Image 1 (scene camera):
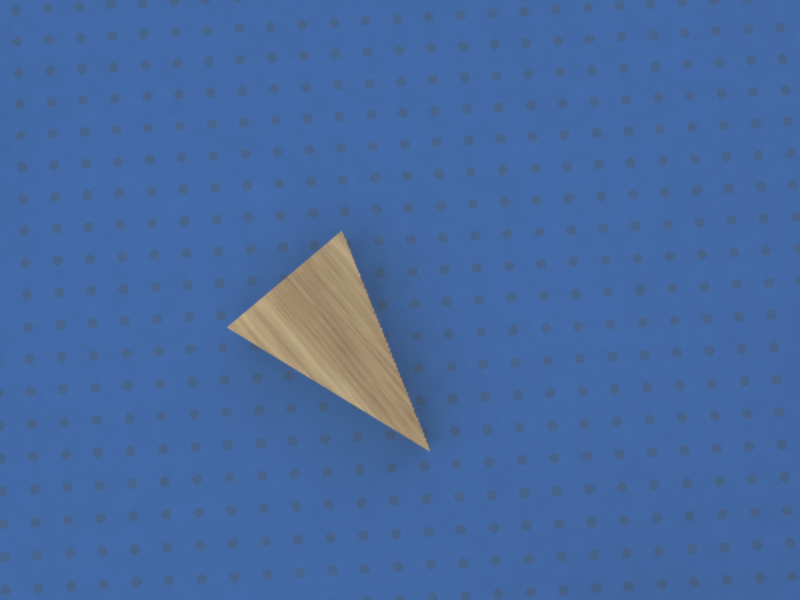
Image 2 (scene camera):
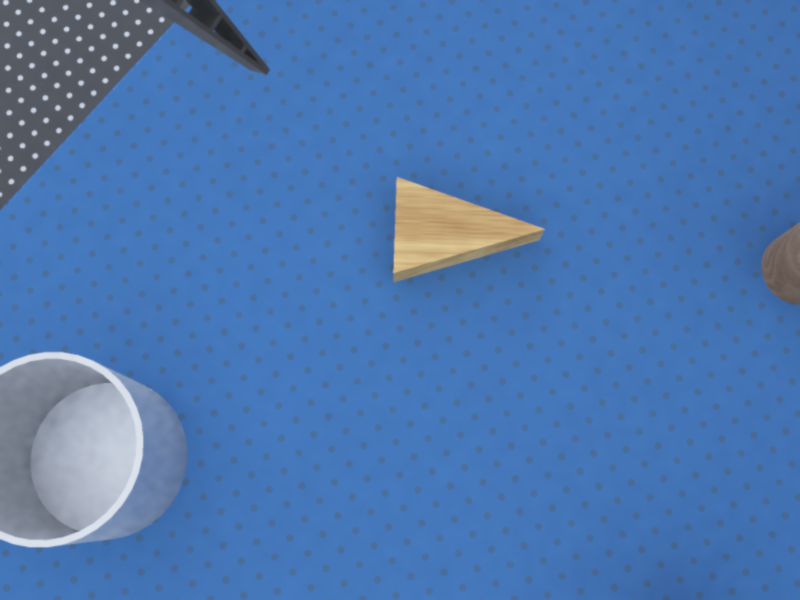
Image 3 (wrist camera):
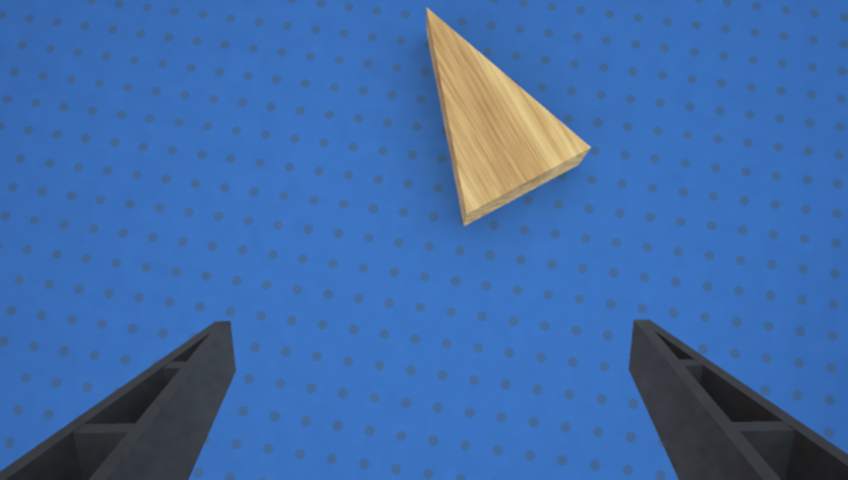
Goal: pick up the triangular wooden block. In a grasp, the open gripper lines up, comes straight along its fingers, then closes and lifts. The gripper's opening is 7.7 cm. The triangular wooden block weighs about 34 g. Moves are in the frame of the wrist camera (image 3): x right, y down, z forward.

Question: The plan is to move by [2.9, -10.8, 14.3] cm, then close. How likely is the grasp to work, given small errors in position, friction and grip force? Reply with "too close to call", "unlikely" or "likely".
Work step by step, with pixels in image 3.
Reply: Open fingertips: [405, 22] and [597, 20]
Their height above the table: 3.1 cm
Way in: clear.
Between the pads: nothing. They close 0.6 cm short of it.
Answer: unlikely

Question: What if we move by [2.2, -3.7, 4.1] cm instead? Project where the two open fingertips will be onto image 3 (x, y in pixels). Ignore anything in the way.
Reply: [364, 176] and [668, 174]

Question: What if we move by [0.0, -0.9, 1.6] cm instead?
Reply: [255, 295] and [610, 293]

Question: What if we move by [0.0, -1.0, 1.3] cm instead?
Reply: [249, 290] and [613, 288]
